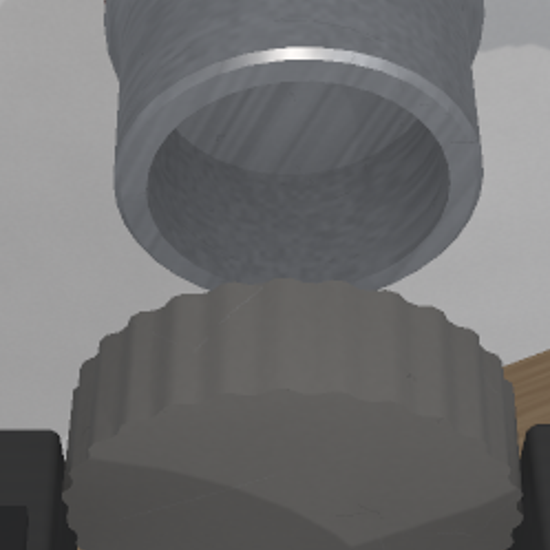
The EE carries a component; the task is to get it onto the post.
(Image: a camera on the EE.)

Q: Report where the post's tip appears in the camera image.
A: x=297, y=194
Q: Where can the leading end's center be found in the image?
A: x=291, y=418
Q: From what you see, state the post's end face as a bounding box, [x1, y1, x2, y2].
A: [121, 59, 475, 304]
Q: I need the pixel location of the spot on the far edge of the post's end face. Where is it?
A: x=299, y=304
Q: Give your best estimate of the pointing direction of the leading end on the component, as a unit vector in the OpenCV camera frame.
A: [0.04, -0.85, 0.53]
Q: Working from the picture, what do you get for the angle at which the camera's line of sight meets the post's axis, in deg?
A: 48
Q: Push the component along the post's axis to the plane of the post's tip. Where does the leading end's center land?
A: x=288, y=249
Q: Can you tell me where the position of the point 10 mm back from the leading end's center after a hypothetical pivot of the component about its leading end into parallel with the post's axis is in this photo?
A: x=293, y=505
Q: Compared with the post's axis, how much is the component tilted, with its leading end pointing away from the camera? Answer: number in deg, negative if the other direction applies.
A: 0
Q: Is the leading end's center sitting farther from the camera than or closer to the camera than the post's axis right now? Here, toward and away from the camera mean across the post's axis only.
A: farther
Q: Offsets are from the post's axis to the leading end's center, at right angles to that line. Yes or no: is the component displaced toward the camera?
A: No
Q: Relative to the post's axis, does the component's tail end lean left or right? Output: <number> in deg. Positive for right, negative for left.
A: -2
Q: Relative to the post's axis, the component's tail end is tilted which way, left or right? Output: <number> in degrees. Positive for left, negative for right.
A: 2
